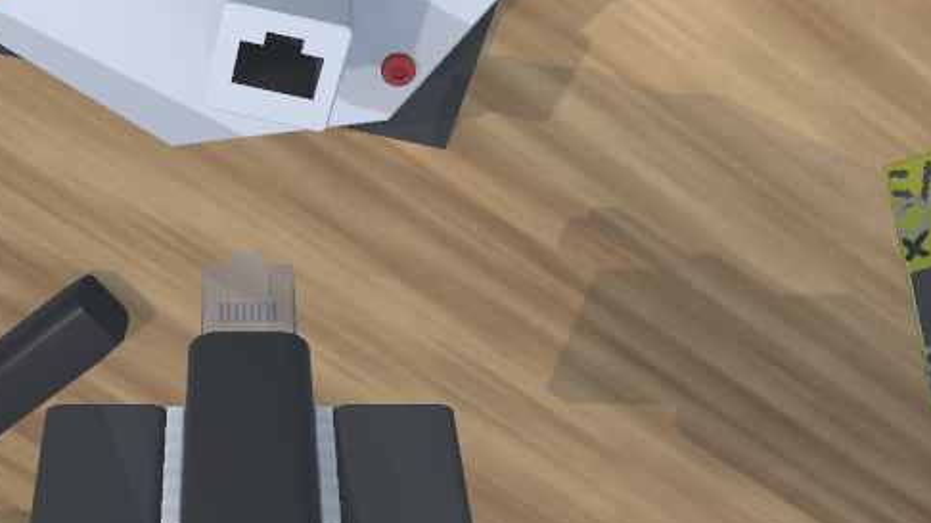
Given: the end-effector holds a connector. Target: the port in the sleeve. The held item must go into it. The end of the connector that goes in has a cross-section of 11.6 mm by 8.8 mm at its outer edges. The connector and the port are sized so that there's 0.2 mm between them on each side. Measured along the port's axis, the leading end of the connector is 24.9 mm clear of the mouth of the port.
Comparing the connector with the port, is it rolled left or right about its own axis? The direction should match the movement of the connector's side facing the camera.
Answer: Left
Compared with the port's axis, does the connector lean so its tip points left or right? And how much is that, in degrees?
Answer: 6° left
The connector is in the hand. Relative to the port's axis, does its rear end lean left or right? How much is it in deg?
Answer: 6° right
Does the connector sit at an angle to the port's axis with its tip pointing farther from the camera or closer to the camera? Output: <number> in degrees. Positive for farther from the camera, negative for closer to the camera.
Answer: -3
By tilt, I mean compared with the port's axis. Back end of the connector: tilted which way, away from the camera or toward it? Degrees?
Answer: Away from the camera, 3°
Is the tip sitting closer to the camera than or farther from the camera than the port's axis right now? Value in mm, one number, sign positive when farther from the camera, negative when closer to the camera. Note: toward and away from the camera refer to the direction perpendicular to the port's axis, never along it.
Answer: 18
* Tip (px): [248, 281]
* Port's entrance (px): [277, 70]
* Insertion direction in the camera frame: [0.10, -0.54, 0.84]
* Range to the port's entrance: 15.8 cm
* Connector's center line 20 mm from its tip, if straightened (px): [232, 394]
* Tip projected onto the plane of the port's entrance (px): [262, 173]
